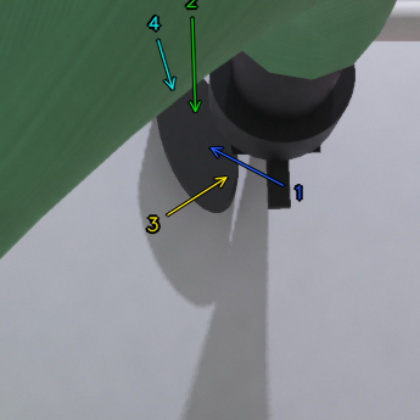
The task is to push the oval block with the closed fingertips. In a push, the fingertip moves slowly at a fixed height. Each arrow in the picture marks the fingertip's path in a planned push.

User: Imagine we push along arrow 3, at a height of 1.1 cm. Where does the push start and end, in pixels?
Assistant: From (167, 215) to (226, 177)

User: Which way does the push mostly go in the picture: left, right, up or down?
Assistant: right

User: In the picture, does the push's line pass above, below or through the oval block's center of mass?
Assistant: Below it

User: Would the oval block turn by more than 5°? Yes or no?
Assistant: Yes
